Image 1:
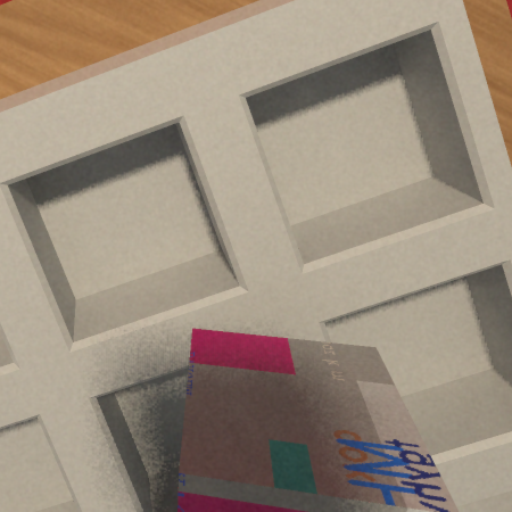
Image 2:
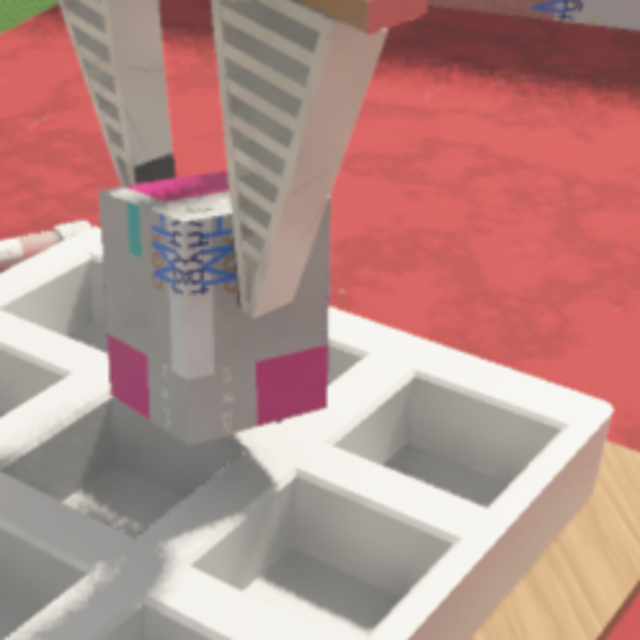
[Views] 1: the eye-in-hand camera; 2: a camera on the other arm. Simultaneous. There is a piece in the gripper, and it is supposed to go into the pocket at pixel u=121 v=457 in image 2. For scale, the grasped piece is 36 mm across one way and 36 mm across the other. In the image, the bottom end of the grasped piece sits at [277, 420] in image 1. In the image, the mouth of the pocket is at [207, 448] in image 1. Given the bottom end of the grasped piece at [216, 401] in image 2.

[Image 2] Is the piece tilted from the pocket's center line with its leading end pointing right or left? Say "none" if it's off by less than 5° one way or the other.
none
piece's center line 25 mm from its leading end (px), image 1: [290, 502]
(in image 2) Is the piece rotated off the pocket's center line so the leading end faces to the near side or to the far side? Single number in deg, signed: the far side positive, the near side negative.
-11.2
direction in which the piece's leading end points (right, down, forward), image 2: [0.03, 0.92, 0.39]
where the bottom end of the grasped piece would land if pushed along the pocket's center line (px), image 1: [259, 376]
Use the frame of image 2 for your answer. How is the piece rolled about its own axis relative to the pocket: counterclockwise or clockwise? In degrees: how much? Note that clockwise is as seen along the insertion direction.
clockwise, 21.3°
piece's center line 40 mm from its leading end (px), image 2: [212, 229]
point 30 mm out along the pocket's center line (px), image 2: [118, 347]
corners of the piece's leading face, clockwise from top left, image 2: [109, 394], [239, 363], [327, 408], [189, 445]
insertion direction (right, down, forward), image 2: [0.00, 0.83, 0.56]
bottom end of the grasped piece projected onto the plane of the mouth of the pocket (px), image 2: [215, 457]
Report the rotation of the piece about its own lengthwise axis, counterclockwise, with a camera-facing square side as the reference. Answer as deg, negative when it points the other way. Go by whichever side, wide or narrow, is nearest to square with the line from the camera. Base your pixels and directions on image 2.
31.9
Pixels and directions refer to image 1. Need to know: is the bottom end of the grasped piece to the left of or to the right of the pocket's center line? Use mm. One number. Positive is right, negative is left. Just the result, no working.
16.6
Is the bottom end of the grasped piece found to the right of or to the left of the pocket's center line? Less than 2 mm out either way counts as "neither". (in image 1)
right
